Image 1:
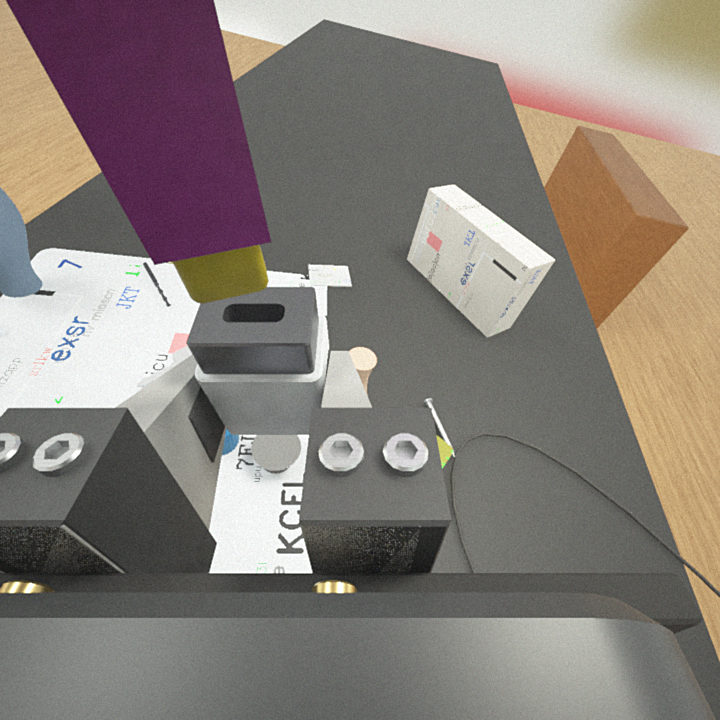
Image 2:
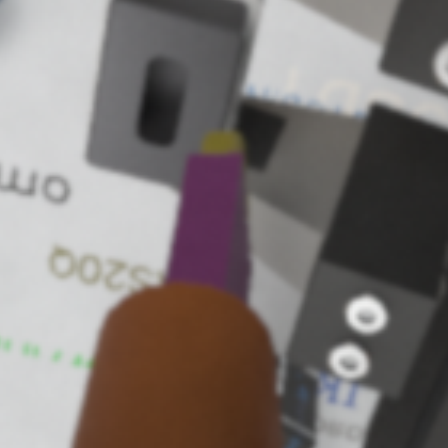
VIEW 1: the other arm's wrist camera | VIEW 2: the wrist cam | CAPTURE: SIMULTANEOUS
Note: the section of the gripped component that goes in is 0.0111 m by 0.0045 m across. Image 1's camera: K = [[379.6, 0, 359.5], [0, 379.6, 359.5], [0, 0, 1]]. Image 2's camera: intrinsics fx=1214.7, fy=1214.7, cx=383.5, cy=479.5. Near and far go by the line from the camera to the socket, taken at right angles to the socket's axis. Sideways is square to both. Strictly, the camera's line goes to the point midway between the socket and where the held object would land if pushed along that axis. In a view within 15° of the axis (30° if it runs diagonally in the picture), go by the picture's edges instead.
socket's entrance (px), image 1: (254, 312)
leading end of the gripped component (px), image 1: (230, 287)
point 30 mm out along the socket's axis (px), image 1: (200, 143)
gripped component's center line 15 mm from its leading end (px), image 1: (192, 187)
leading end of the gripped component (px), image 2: (227, 173)
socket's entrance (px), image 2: (161, 103)
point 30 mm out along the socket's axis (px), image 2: (126, 241)
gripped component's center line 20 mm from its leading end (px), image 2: (212, 279)
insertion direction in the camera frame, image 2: [-0.01, -0.69, 0.72]
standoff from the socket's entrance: 14.2 mm
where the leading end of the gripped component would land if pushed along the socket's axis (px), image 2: (236, 113)
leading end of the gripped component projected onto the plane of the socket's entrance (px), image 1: (252, 349)

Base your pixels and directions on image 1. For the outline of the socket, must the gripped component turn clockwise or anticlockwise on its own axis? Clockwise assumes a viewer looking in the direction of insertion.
clockwise

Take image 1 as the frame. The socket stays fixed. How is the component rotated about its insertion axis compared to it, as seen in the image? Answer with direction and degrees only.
counterclockwise 17 degrees

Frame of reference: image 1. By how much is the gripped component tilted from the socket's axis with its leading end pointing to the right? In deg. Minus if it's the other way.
1

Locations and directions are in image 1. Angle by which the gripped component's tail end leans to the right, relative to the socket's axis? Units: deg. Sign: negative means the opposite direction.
-1

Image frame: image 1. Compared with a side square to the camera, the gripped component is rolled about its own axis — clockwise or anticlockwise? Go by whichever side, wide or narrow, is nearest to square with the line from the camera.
clockwise

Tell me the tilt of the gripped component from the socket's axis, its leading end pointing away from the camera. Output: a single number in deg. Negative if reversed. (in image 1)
0

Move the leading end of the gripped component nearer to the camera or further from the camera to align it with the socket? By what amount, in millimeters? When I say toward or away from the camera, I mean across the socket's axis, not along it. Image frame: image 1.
8.5 mm further

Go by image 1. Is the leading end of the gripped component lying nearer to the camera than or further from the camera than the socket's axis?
nearer
